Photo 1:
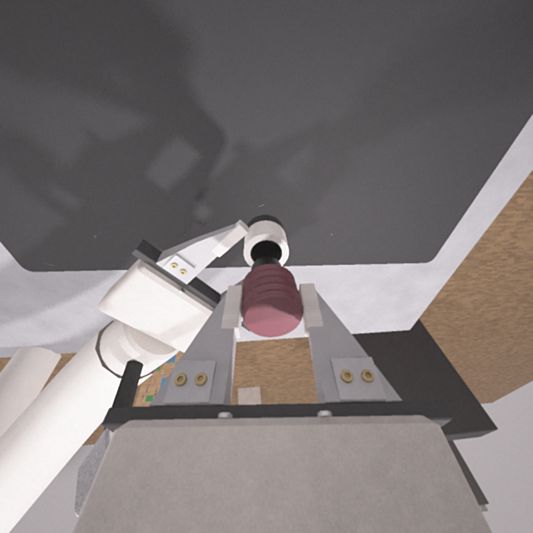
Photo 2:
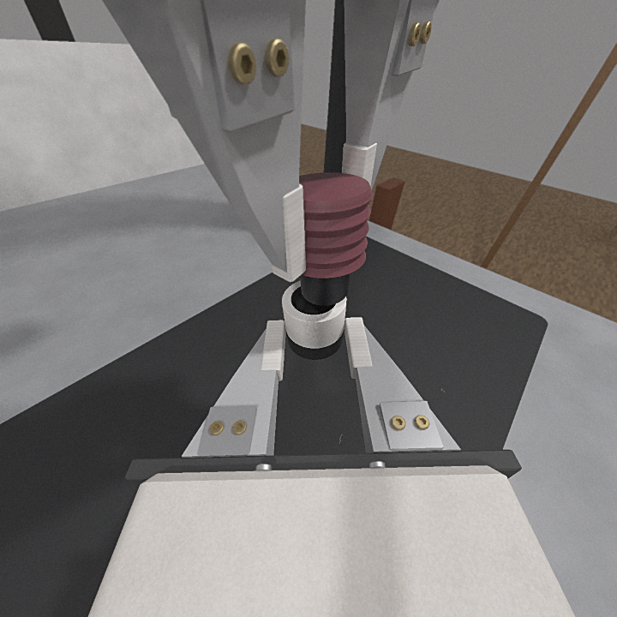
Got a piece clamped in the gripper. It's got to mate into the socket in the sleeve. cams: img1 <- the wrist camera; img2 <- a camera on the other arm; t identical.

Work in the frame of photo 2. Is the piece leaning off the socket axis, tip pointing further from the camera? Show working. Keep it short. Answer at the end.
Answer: If it were straight, the piece would be seen about 49° from end-on
It's seen about 52° from end-on
Its rear end leans 52 - 49 = 3° further from the camera, so its tip points nearer to the camera
Answer: No

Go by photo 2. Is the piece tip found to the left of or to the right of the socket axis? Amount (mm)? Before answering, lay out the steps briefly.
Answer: Tip at x=324, y=291, socket at x=314, y=298
Gap along the axis ≈ 8.4 mm
Pushed straight in, it lands at x=324, y=304
Its miss has a component of 10.5 px to the right
Scale that way ≈ 2.07 px/mm
Offset = 10.5 / 2.07 = 5.1 mm
Answer: 5.1 mm right

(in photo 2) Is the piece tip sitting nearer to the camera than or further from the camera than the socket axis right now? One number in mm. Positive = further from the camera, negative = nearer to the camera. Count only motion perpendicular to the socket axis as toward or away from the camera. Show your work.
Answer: Photo 2: tip at x=324, y=291, socket at x=314, y=298
Photo 1: tip at x=266, y=268, socket at x=266, y=253
Let g be the gap along the axis, d the offset away from photo 2's camera, and s the offset to the right in photo 2
s ≈ 5.1 mm
In photo 2 it looks 3.0 mm out along the axis: 0.73 g + 0.68 d - 0.02 s = 3.0
In photo 1 it looks 10.4 mm out along the axis: 0.57 g - 0.48 d + 0.67 s = 10.4
Solving: g = 8.5 mm, d = -4.5 mm
Answer: -4.5
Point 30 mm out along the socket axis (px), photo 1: x=268, y=282
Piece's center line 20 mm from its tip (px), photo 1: x=269, y=287
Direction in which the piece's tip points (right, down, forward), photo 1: [-0.08, -0.57, 0.82]
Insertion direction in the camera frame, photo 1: [-0.04, -0.61, 0.79]
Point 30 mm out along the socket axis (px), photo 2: x=312, y=244
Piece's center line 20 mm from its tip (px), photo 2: x=324, y=251
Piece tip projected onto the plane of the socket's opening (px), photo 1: x=265, y=261
